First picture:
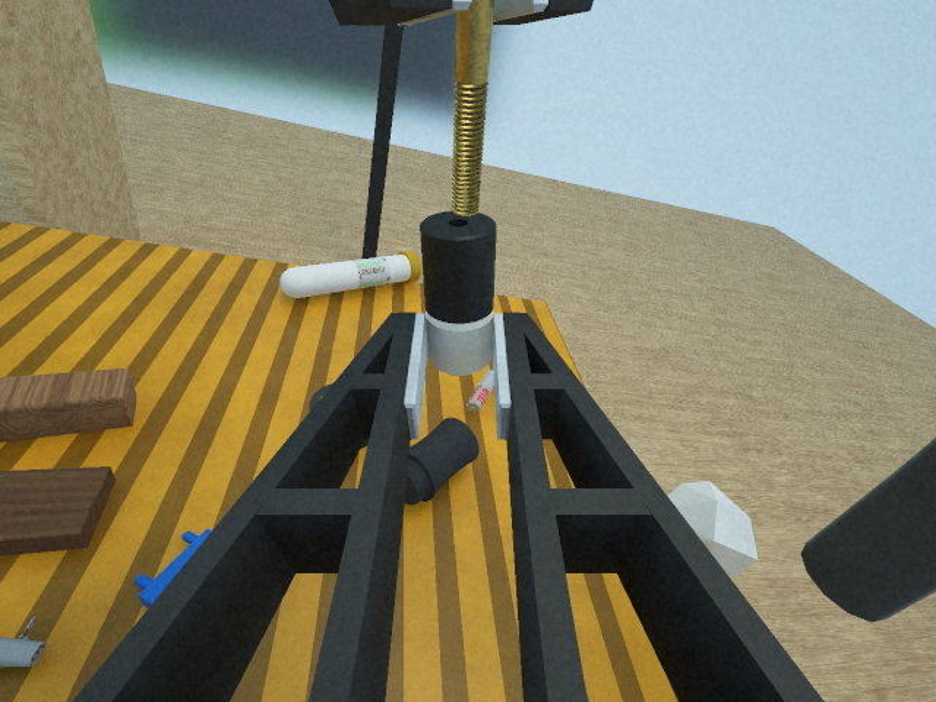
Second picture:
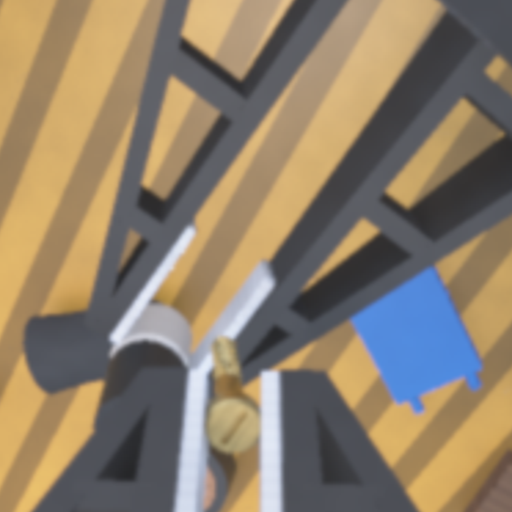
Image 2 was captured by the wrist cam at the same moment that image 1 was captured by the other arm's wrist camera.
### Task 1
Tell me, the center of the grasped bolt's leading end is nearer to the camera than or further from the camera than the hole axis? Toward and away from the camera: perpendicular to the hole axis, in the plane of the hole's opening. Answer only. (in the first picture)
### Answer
nearer

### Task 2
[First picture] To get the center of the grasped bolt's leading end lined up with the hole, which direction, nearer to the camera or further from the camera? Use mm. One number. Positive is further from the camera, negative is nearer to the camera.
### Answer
24.8

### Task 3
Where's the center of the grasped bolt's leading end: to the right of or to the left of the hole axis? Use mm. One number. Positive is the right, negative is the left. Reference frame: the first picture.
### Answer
0.9

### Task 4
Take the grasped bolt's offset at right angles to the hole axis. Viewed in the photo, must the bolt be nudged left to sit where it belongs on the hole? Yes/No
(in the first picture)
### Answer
Yes

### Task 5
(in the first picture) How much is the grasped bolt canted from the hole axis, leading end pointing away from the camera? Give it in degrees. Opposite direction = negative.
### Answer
12

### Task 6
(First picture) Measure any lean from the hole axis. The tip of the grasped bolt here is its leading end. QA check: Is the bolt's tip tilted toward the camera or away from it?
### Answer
The tip is tilted 12° away from the camera.

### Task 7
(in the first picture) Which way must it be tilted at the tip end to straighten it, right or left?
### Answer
right

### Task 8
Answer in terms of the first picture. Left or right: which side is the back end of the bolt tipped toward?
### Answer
Right

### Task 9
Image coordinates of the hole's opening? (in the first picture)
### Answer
(458, 222)

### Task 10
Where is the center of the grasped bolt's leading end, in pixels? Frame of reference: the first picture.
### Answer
(464, 209)

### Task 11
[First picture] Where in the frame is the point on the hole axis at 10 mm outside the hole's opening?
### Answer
(457, 159)

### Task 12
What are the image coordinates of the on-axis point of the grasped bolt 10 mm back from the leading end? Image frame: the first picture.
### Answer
(470, 110)

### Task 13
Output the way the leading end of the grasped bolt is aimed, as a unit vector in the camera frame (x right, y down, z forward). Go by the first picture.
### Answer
[-0.05, 0.66, 0.75]

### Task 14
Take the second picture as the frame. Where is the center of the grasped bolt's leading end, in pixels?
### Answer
(223, 346)

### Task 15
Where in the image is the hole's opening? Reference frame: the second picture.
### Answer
(136, 432)

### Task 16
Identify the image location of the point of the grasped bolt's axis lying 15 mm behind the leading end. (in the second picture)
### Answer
(229, 393)

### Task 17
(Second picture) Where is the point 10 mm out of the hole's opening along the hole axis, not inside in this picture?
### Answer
(127, 475)

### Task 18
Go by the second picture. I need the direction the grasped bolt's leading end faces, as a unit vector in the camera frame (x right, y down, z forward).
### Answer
[-0.07, -0.44, 0.89]

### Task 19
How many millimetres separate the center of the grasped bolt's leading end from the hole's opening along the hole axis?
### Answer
10.6 mm

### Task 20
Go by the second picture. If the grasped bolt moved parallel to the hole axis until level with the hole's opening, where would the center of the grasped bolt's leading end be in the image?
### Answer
(226, 304)

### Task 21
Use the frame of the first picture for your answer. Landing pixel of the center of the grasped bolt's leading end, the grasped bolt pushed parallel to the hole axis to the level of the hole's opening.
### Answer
(465, 296)

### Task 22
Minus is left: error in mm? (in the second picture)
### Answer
9.7 mm
